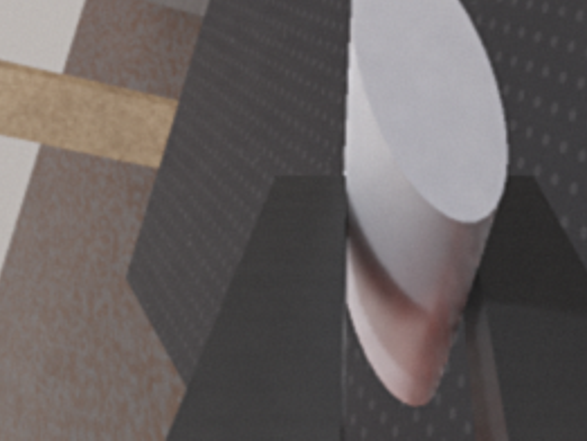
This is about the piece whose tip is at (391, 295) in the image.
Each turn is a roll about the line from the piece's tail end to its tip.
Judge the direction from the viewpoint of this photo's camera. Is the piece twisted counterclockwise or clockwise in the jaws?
counterclockwise
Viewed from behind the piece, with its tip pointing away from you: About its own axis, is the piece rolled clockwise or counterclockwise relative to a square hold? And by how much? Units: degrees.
15° counterclockwise
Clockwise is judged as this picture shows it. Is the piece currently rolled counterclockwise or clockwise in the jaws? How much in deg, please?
15° counterclockwise
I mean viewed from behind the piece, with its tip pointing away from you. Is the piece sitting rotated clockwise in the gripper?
no
